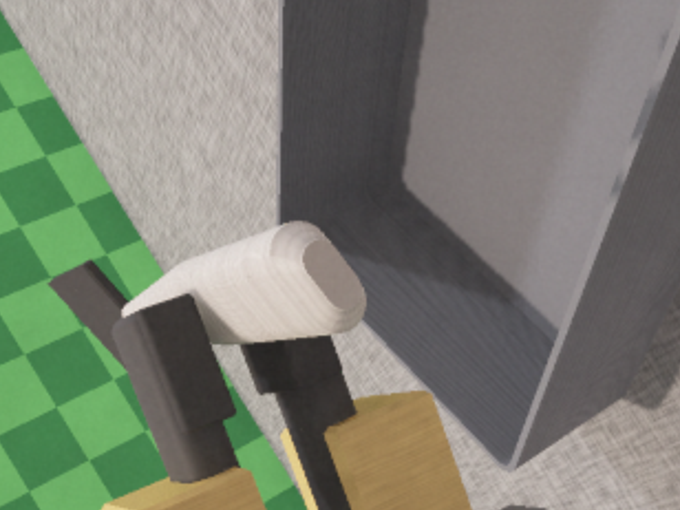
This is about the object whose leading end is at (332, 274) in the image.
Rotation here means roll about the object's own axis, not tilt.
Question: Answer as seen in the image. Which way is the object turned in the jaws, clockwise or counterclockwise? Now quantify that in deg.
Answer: counterclockwise, 21 deg
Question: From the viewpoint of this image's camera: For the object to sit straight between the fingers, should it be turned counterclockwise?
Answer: no
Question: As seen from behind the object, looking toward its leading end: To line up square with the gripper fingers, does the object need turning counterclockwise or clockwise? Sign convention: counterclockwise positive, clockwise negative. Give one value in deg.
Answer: +21
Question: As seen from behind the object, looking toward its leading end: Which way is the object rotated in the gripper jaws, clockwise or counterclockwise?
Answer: clockwise
